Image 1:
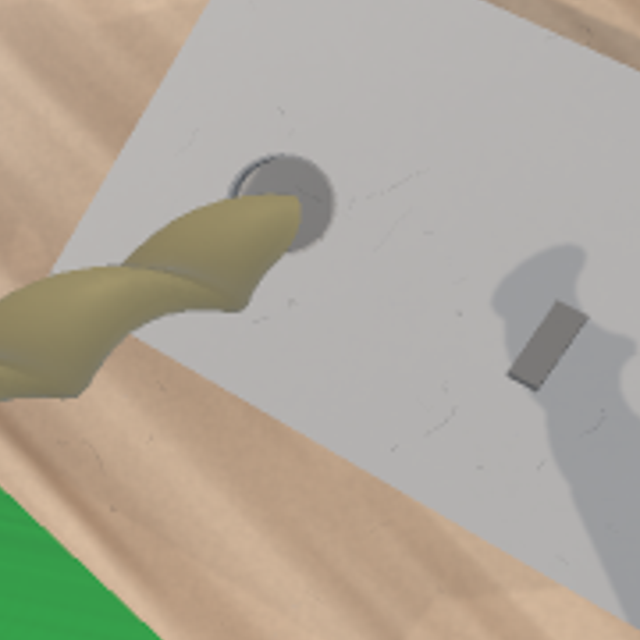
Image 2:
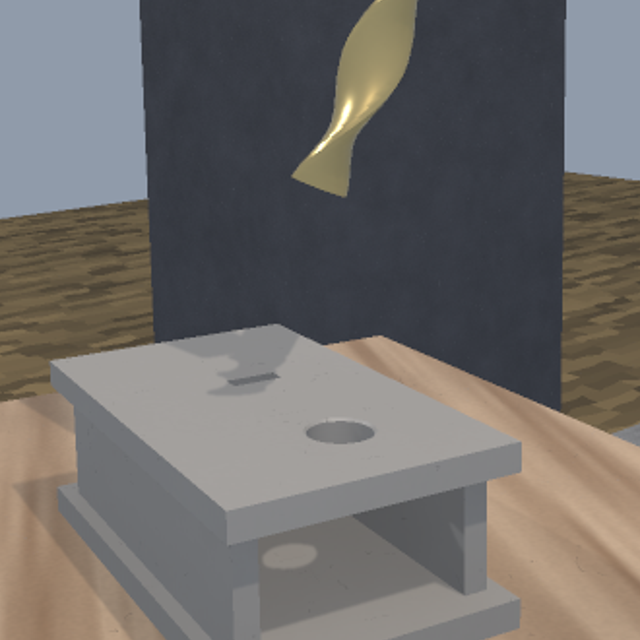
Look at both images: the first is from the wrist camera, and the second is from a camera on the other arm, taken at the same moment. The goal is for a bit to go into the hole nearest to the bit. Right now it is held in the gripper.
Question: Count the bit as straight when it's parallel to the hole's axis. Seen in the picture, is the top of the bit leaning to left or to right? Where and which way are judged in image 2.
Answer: right
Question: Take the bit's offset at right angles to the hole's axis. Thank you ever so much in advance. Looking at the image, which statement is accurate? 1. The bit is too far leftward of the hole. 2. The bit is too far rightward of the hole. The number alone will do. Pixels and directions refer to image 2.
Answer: 1
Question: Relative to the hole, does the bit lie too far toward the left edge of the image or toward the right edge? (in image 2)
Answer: It lies too far toward the left edge.
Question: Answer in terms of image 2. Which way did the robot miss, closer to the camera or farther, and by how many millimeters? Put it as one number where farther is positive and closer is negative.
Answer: +3 mm
